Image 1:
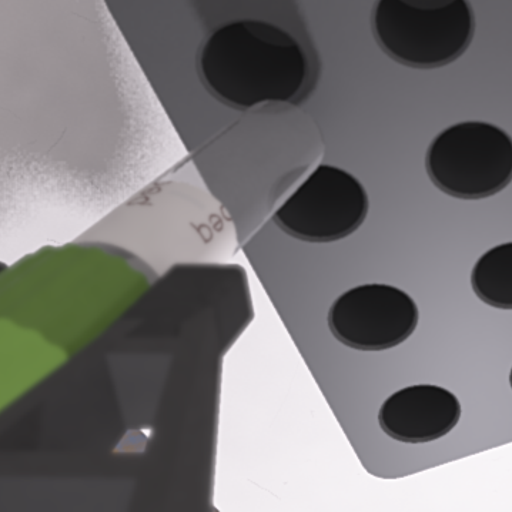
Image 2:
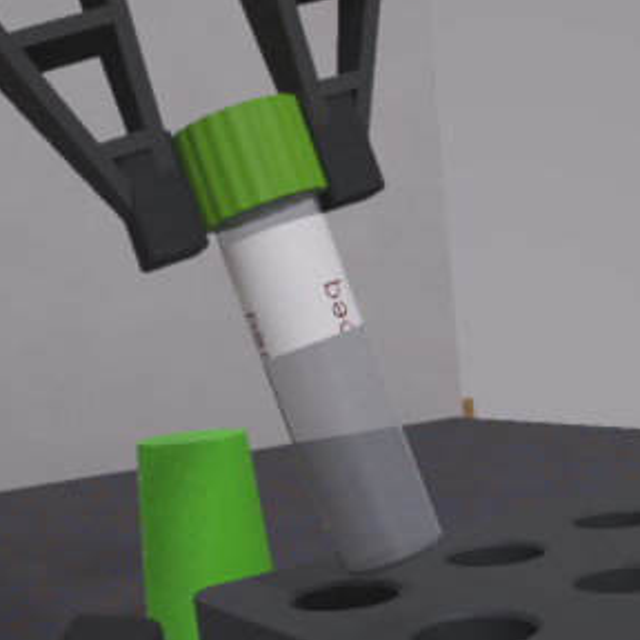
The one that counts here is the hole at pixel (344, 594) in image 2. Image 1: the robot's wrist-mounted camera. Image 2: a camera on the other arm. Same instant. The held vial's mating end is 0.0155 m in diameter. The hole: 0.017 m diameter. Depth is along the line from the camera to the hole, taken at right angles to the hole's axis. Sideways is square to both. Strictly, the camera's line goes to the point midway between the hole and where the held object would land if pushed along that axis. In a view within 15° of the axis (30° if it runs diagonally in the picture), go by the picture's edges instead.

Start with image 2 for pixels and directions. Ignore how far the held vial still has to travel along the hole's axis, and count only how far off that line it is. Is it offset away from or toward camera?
Toward
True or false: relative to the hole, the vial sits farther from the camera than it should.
False
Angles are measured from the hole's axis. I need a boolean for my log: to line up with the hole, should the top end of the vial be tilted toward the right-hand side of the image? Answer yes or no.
yes
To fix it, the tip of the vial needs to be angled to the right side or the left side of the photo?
It needs to be angled to the left side.
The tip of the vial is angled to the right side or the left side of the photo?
It is angled to the right side.
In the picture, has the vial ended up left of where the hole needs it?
No
